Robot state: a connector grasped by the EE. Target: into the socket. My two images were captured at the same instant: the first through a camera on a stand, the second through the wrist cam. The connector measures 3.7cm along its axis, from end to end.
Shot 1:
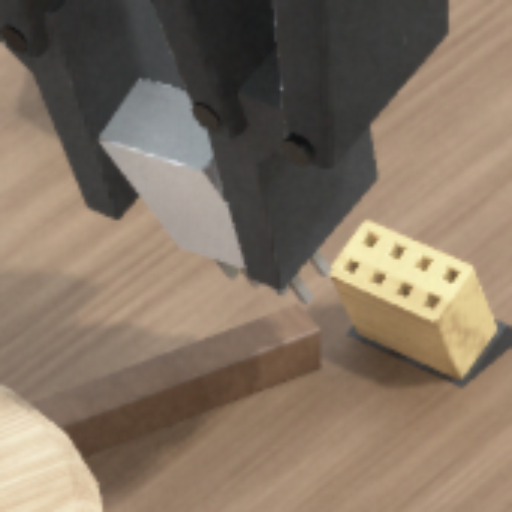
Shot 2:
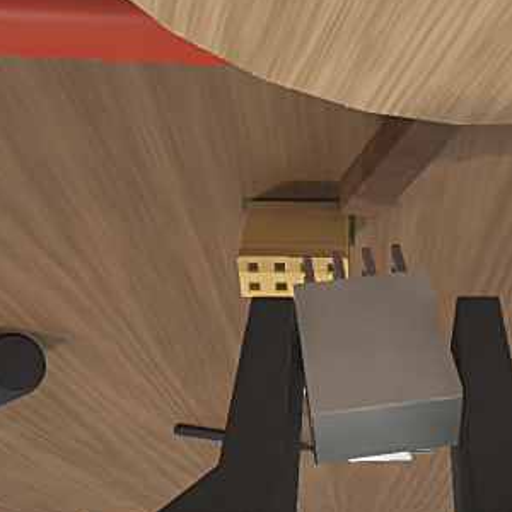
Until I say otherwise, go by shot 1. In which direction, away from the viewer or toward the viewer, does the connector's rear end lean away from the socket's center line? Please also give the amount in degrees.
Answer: away, 7°
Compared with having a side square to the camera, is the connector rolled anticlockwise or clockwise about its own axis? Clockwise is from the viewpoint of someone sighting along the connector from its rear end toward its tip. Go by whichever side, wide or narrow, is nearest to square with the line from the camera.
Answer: anticlockwise
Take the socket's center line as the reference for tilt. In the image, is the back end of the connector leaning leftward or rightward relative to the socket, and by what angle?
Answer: Leftward, 7°
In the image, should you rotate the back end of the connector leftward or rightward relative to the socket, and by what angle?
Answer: Rightward, 7°
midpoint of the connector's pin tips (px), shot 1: [279, 273]
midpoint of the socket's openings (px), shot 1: [400, 270]
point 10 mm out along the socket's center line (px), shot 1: [383, 233]
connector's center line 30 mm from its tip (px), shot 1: [192, 153]
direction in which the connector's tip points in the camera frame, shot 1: [0.49, 0.43, 0.76]
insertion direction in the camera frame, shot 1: [0.35, 0.38, 0.85]
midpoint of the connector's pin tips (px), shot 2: [351, 263]
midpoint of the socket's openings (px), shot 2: [293, 278]
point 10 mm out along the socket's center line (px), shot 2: [290, 315]
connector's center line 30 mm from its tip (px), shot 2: [380, 393]
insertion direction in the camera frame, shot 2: [0.00, -0.69, 0.72]
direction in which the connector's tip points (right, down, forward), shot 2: [-0.16, -0.66, 0.73]
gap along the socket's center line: 9.3 mm
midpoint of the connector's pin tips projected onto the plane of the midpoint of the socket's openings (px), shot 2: [352, 229]
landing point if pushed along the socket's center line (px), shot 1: [296, 306]
